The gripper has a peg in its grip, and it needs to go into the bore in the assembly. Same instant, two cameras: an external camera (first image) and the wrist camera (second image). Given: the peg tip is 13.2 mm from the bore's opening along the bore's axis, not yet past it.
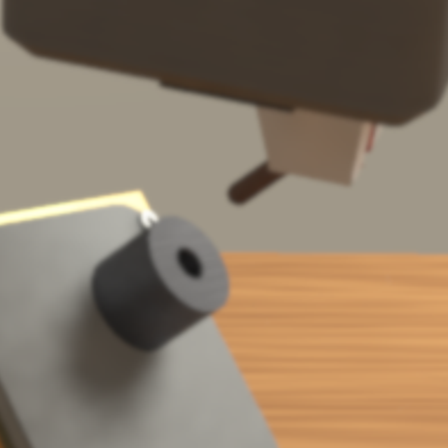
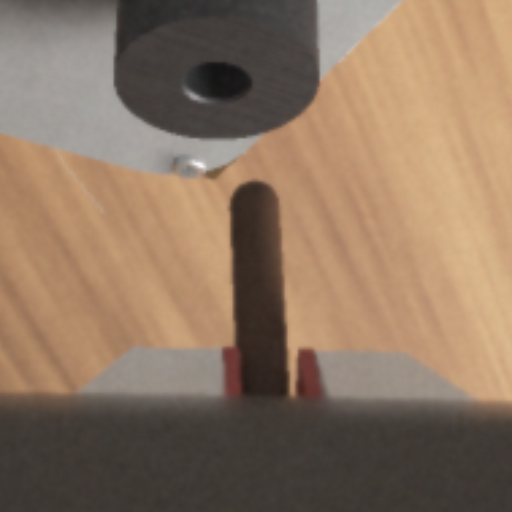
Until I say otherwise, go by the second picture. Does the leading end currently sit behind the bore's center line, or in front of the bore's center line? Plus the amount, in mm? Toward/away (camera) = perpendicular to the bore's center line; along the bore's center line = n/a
In front, 4 mm
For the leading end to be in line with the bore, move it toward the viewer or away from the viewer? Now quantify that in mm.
Away, 4 mm
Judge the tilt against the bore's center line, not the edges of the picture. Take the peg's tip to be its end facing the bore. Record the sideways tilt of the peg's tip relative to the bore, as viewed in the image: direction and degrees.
Left, 2°
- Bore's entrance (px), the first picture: (190, 263)
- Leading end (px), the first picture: (230, 199)
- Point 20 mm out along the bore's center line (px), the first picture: (269, 208)
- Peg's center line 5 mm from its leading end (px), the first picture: (250, 185)
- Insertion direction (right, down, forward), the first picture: [-0.63, 0.53, 0.57]
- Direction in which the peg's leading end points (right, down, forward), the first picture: [-0.66, 0.53, 0.54]
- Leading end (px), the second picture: (253, 184)
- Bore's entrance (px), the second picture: (216, 83)
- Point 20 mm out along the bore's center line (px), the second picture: (213, 278)
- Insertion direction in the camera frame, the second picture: [0.02, -0.92, 0.39]
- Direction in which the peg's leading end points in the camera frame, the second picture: [-0.02, -0.93, 0.37]
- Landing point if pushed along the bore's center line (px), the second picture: (253, 55)
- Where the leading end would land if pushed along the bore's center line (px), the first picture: (179, 235)
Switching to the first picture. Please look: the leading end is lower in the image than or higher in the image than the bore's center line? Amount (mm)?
Higher, 5 mm
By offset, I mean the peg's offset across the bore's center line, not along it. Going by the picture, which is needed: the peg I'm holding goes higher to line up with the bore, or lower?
lower
